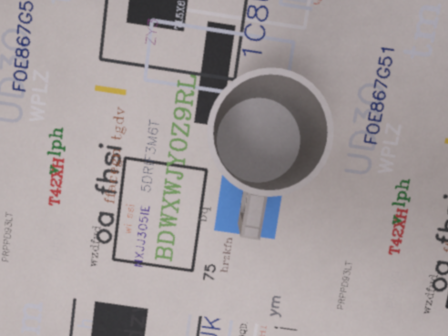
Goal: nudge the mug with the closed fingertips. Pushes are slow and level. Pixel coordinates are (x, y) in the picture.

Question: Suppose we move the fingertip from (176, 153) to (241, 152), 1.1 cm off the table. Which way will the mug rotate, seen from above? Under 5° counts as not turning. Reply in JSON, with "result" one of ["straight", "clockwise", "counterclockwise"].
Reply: {"result": "straight"}

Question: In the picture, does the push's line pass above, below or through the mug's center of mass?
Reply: Through it

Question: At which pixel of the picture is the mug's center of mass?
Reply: (260, 147)

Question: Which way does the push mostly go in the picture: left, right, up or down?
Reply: right
